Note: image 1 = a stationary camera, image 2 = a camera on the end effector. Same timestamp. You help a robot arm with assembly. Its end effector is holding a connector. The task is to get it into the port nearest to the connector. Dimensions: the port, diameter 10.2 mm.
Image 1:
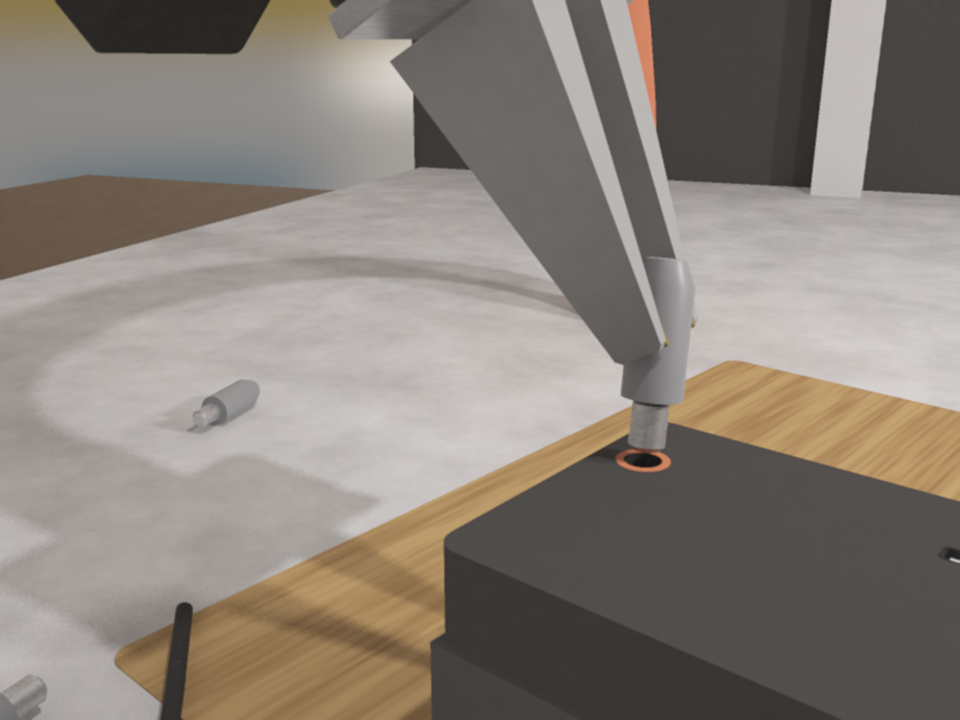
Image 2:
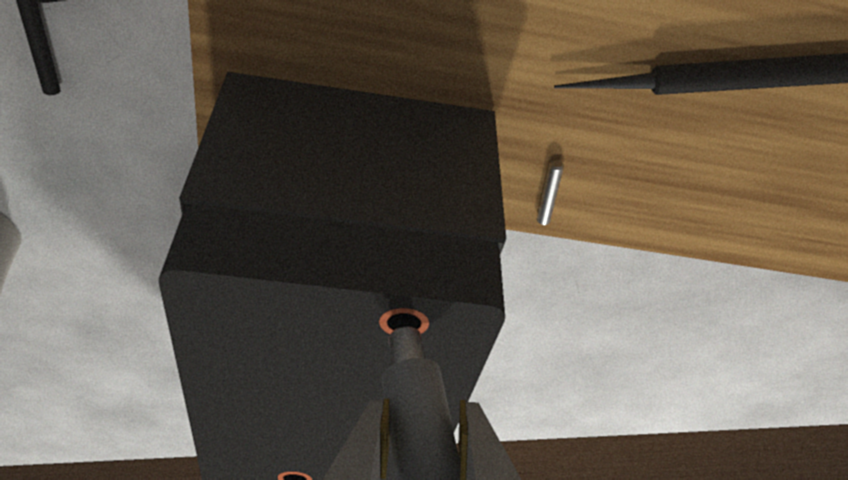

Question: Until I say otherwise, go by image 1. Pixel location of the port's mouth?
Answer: [643, 460]
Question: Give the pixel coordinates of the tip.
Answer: [645, 449]
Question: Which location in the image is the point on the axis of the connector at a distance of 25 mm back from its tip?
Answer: [655, 356]
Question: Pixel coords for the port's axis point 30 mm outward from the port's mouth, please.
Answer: [649, 352]
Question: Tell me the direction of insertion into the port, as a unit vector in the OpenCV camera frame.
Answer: [0.00, 0.95, 0.33]
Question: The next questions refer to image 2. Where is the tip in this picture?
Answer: [403, 333]
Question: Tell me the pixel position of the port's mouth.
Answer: [404, 323]
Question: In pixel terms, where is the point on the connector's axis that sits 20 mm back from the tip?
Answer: [414, 394]
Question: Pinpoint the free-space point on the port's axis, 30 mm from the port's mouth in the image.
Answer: [399, 418]
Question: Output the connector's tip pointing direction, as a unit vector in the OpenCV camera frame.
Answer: [-0.17, -0.72, 0.67]
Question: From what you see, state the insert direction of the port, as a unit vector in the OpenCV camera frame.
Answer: [0.02, -0.74, 0.67]
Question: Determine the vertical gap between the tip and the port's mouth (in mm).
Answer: 3
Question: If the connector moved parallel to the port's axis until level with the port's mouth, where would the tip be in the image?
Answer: [404, 324]
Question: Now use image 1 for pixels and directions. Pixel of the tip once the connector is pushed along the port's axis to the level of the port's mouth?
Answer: [645, 460]
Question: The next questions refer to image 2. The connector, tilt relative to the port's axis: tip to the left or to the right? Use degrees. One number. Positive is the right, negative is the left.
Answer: -11
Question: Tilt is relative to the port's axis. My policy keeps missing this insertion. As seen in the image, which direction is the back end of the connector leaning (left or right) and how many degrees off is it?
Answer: Right, 11 degrees
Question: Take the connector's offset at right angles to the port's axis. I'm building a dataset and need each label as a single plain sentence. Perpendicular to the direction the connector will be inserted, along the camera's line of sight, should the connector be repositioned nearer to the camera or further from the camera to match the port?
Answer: It should be repositioned nearer to the camera.
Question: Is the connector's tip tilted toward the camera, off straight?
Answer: No.
